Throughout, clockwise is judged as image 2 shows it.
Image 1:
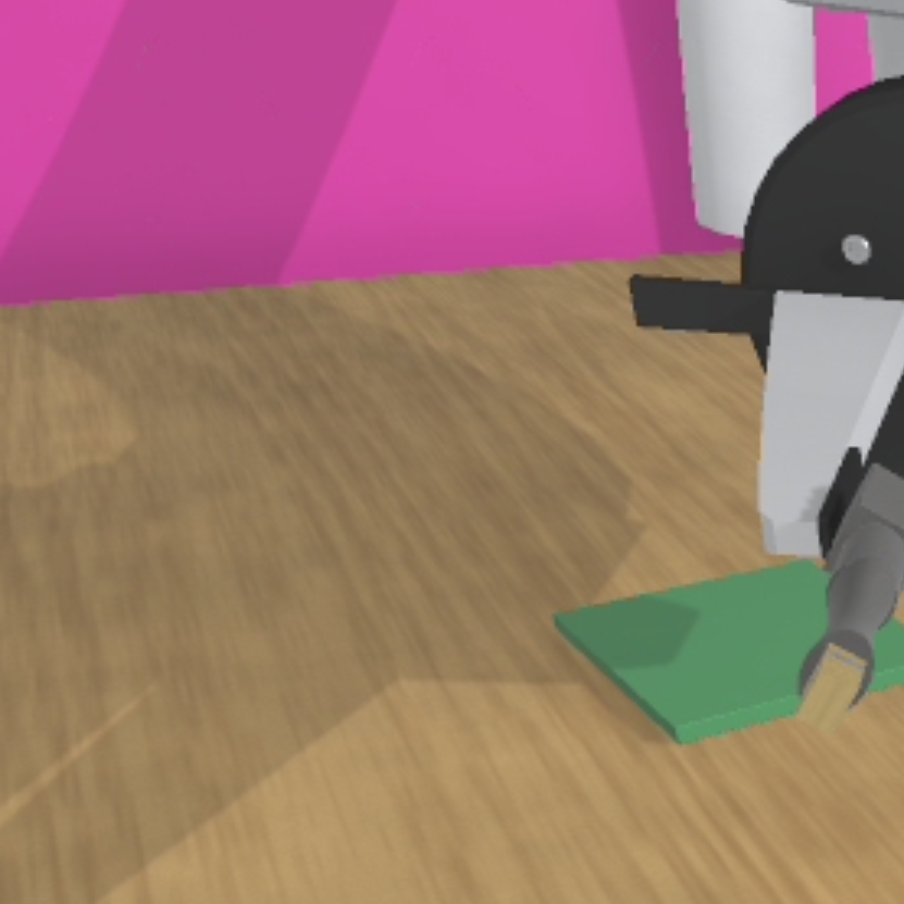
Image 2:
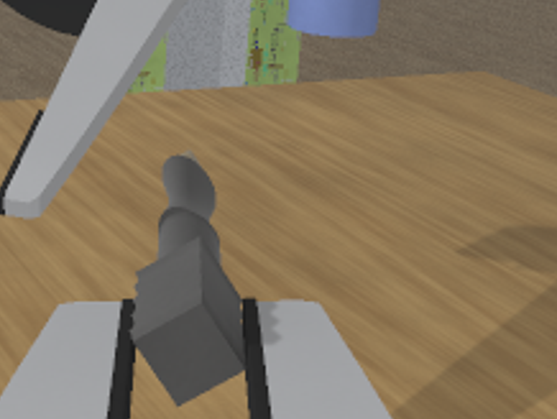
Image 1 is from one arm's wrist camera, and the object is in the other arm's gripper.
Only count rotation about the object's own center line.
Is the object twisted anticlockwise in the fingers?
yes
